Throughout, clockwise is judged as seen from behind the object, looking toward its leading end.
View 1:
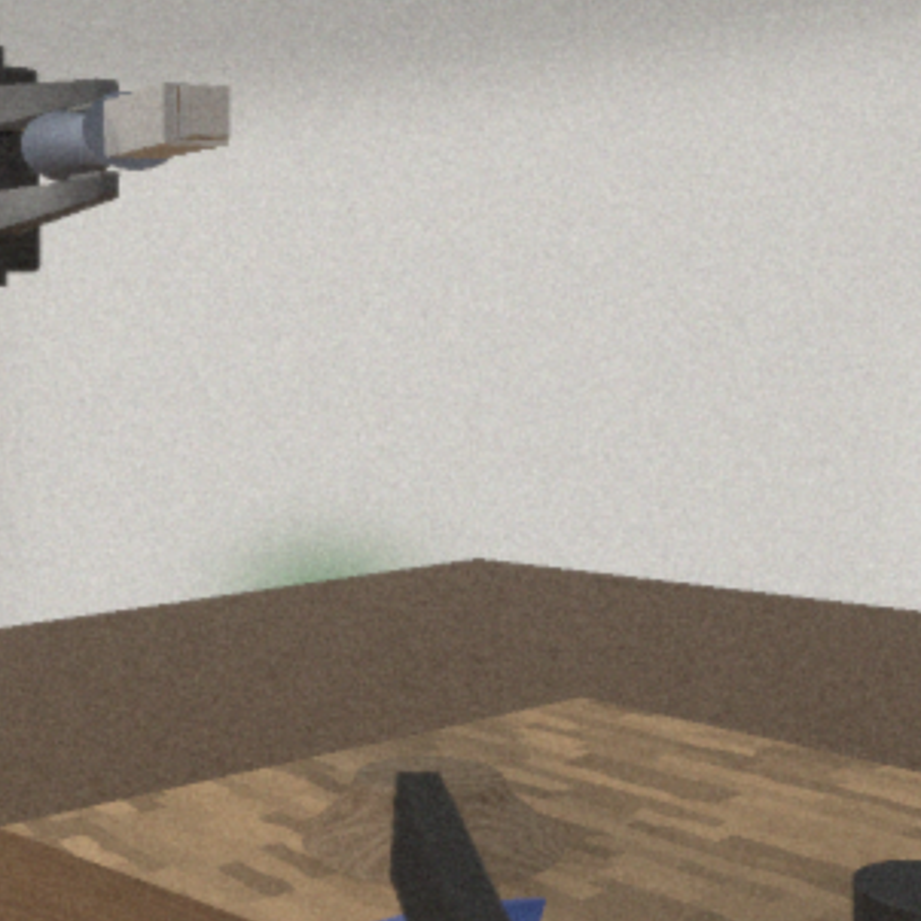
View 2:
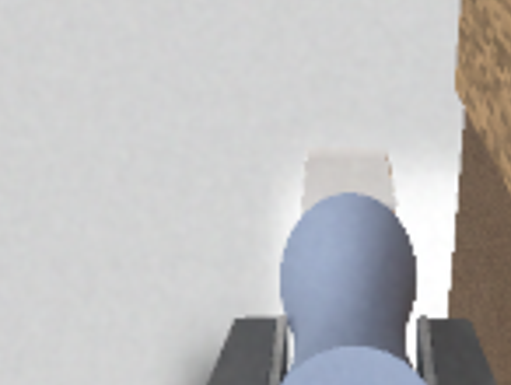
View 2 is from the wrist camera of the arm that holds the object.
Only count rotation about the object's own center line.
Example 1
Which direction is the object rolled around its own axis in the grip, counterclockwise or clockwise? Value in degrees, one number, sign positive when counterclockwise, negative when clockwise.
-0.6
